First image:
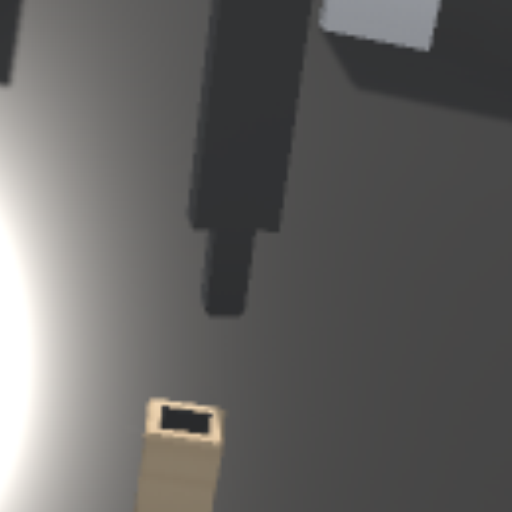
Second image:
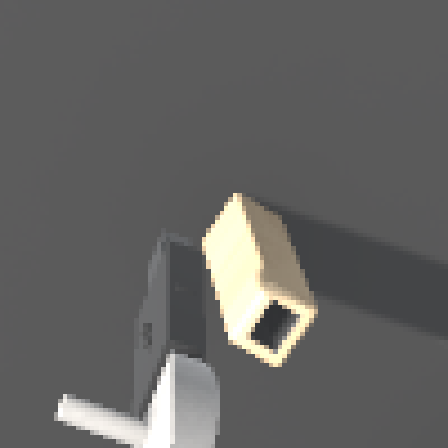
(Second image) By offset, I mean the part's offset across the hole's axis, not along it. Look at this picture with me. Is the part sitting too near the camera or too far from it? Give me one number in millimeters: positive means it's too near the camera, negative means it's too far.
+12.4 mm

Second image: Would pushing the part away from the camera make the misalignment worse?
No

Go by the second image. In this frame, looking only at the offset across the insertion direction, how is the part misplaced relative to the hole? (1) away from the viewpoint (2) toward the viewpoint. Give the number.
2

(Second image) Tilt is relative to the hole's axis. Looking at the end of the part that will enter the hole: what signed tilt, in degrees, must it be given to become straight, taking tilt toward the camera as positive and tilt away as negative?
3°

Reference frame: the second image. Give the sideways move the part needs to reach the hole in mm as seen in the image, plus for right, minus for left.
+7.9 mm

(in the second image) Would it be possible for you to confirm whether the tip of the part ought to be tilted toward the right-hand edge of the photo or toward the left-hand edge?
It ought to be tilted toward the left-hand edge.

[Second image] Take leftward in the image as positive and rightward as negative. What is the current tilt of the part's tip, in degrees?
-4°

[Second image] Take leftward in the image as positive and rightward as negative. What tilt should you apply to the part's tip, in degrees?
4°
